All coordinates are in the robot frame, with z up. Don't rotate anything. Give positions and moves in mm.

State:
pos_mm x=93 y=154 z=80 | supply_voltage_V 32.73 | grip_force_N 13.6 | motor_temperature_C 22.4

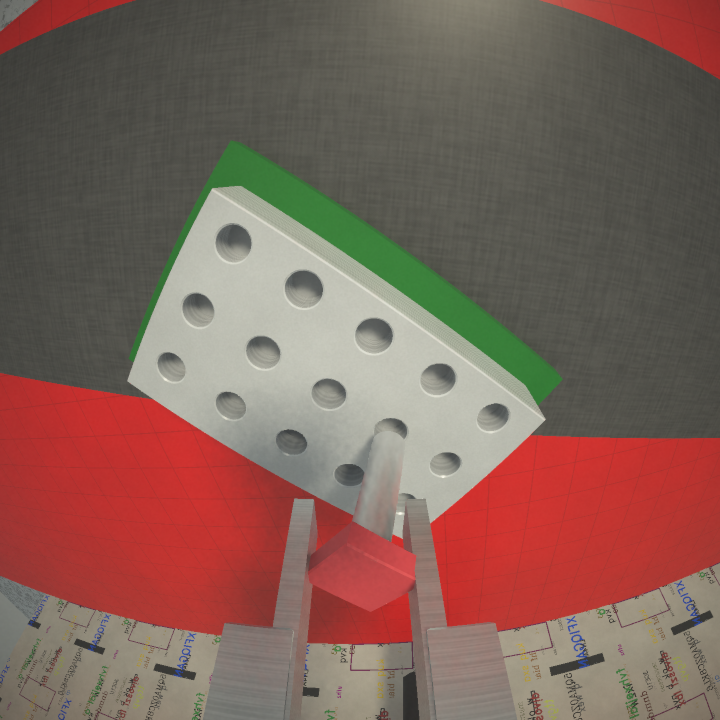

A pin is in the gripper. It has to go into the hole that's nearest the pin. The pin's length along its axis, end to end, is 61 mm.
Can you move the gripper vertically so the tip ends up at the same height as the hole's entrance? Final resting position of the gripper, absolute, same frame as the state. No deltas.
x=93 y=154 z=72

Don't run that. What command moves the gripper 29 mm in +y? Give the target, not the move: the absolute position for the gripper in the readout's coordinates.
x=93 y=183 z=80
